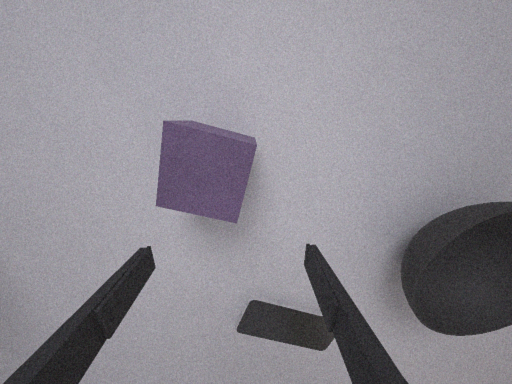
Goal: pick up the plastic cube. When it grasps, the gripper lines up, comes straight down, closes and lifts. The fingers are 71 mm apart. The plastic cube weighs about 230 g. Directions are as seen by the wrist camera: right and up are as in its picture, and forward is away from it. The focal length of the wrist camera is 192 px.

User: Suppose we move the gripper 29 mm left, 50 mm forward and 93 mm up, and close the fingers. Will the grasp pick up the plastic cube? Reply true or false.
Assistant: false

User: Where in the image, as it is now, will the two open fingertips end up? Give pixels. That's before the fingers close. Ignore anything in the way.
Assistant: [150, 105] and [247, 106]

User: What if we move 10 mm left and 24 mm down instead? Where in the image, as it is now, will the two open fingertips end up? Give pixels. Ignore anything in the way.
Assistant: [132, 308] and [284, 304]

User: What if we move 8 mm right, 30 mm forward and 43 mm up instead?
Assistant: [192, 171] and [305, 170]
